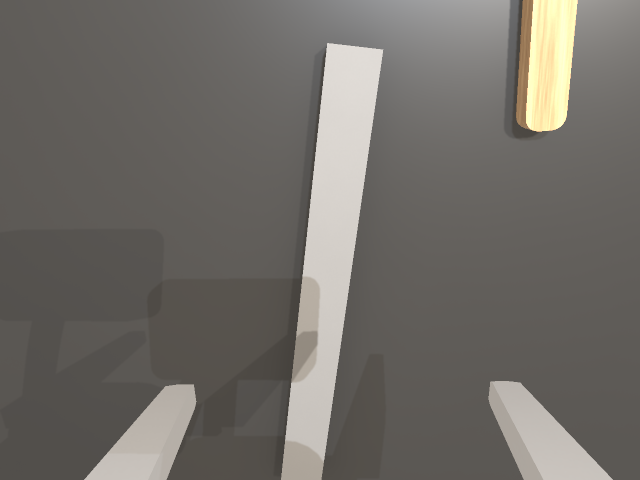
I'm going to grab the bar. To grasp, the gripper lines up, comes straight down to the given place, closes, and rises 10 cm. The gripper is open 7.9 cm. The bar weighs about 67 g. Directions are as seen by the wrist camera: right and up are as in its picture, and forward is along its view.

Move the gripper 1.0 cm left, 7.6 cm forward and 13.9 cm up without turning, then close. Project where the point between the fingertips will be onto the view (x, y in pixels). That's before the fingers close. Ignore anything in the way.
(309, 11)

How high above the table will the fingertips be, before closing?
0.8 cm

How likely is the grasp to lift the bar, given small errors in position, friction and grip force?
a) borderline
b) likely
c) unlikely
c

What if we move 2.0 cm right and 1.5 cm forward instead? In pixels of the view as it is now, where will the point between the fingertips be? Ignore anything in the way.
(403, 375)

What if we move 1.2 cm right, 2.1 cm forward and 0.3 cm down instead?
(377, 378)

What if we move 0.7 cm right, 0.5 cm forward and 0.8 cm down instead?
(365, 414)

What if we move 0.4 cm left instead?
(326, 391)
